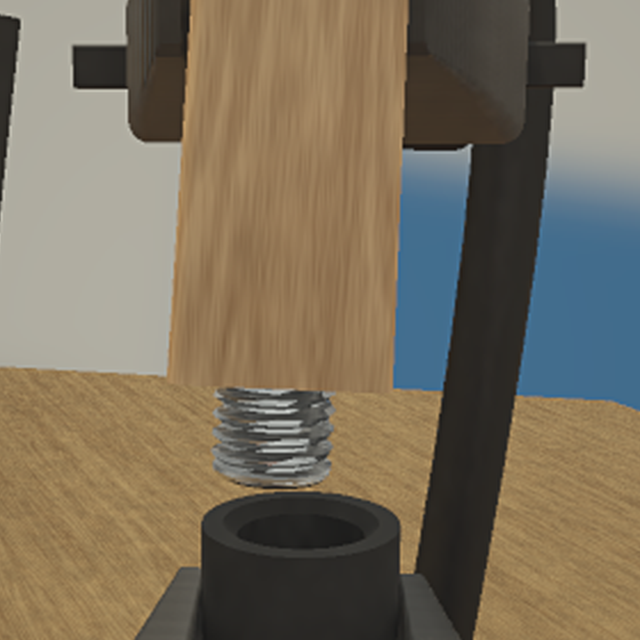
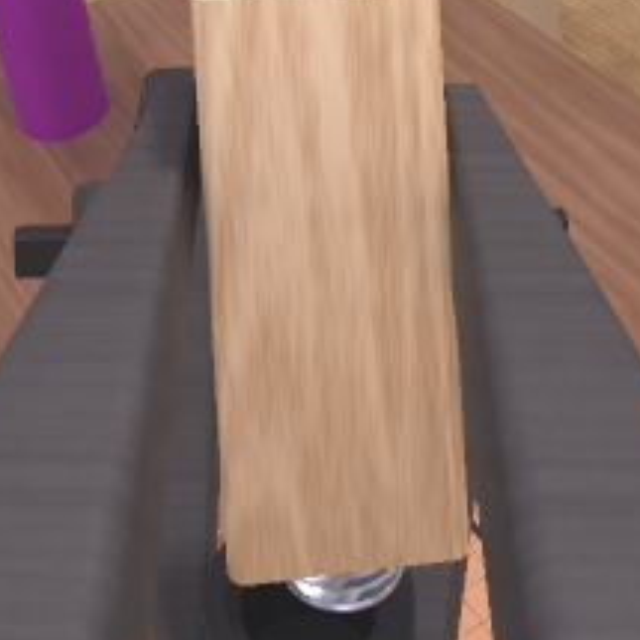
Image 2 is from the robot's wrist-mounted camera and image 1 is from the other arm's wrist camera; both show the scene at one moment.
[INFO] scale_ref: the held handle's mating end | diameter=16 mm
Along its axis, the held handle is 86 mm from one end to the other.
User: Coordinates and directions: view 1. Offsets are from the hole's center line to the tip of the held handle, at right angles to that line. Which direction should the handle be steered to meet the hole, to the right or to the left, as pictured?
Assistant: It should be steered to the right.

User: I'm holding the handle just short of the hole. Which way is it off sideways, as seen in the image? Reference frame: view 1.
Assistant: Left.

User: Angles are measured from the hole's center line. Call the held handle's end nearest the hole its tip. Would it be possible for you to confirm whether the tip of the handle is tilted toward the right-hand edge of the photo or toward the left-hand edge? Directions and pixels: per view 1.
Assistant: It is tilted toward the left-hand edge.
